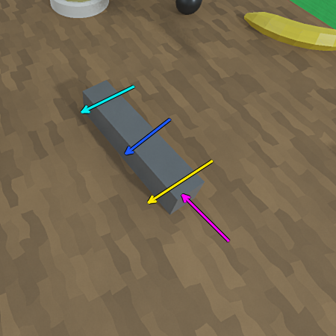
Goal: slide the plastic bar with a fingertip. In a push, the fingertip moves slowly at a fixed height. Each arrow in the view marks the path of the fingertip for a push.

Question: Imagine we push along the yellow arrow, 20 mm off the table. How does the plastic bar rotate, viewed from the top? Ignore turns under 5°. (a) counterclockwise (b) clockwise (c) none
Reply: b
